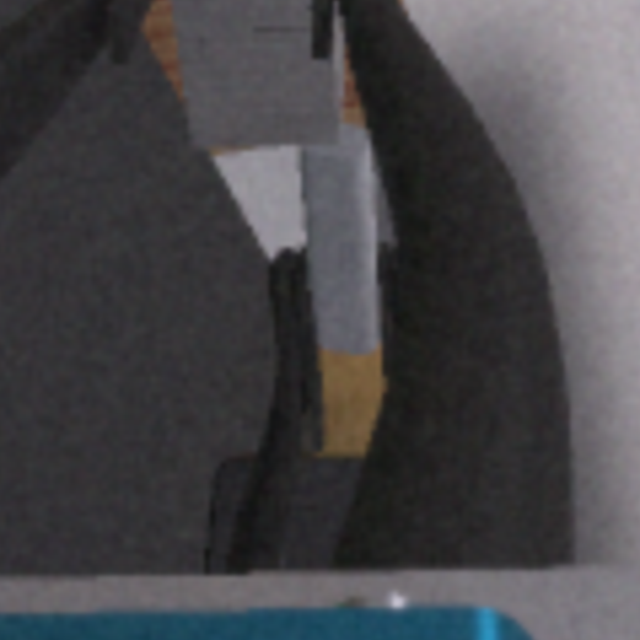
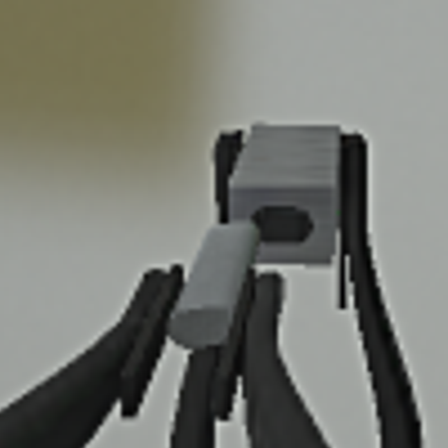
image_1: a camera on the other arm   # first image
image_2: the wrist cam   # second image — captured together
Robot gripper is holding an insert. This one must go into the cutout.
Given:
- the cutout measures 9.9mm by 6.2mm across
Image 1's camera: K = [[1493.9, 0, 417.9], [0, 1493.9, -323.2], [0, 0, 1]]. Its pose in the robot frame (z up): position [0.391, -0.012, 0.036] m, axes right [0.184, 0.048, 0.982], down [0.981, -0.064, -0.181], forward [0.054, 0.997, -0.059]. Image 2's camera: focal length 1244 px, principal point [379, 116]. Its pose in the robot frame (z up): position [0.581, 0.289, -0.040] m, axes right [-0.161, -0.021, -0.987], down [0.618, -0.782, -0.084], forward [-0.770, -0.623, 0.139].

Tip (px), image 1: [333, 139]
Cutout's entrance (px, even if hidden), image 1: [270, 103]
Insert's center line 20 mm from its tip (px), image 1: [342, 255]
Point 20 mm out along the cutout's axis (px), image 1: [282, 223]
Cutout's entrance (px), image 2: [281, 225]
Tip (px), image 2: [232, 238]
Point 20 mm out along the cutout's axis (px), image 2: [271, 268]
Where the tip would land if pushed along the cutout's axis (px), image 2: [236, 227]
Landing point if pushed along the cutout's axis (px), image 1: [331, 104]
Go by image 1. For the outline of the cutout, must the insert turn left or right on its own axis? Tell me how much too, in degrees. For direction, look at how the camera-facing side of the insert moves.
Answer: 10° right
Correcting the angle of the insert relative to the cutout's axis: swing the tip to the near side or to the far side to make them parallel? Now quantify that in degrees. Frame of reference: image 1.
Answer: 0°
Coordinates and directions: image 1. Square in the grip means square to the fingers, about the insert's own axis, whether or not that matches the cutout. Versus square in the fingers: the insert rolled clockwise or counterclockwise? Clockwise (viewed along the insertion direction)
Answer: Counterclockwise
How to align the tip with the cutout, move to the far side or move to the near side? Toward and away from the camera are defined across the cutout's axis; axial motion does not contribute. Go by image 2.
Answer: Near side
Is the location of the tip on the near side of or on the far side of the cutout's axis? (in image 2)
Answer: Far side
